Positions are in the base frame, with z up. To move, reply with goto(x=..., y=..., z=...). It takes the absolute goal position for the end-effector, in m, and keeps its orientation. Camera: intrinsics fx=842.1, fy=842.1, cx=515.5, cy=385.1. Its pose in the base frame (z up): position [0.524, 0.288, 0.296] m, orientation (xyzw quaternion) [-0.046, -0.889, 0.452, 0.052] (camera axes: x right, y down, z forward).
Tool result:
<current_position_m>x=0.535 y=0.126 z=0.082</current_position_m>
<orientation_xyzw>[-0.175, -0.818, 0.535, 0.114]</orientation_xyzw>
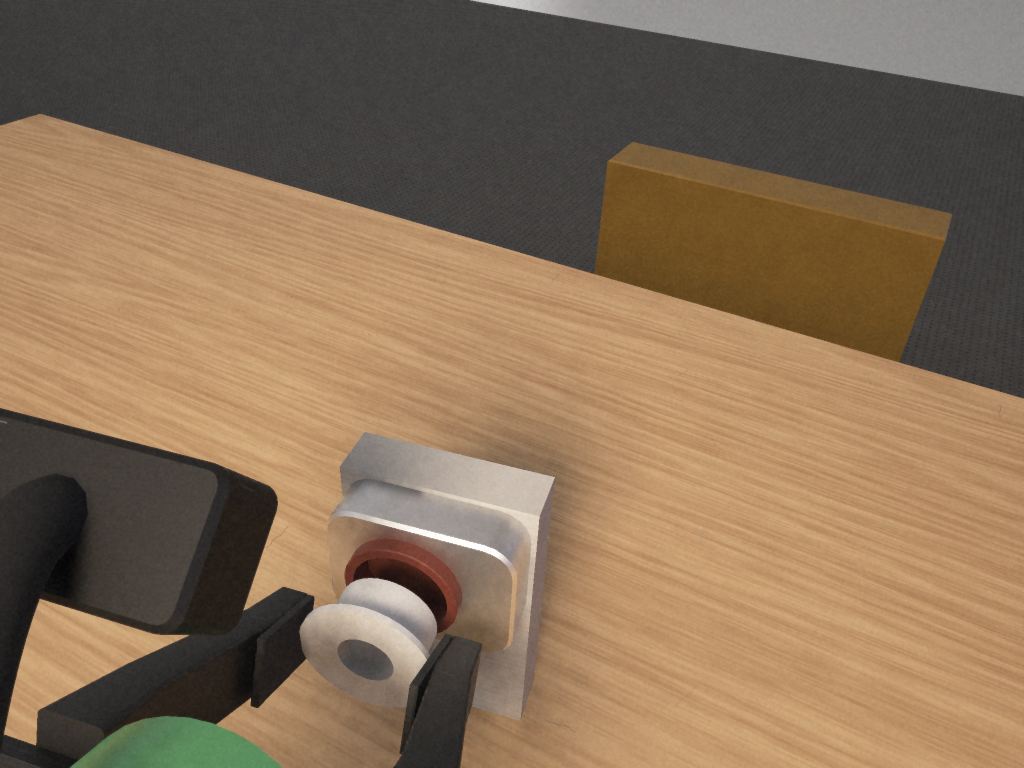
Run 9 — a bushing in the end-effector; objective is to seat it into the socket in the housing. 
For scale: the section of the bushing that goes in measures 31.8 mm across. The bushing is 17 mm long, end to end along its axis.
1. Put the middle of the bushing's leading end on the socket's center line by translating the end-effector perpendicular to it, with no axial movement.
goto(x=0.535, y=0.126, z=0.082)

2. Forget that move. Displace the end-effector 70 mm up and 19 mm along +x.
goto(x=0.554, y=0.126, z=0.152)
